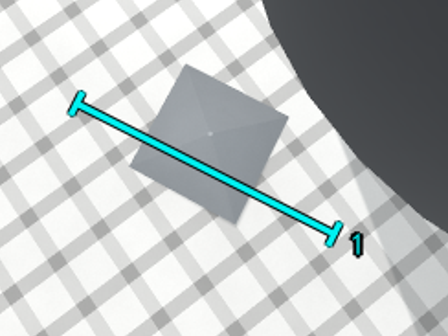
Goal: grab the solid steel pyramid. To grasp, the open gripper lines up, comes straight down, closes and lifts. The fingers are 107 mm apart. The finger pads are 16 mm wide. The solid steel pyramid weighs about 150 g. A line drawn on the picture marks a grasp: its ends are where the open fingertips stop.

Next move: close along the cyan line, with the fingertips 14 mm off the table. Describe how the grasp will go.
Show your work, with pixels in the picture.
Open fingertips: (76, 103) and (334, 234)
Way in: clear.
The fingers overlap it by 10 mm from their tips.
They meet a corner or a slope.
That's too steep for friction to hold.
Answer: It slips out of the fingers as they lift.
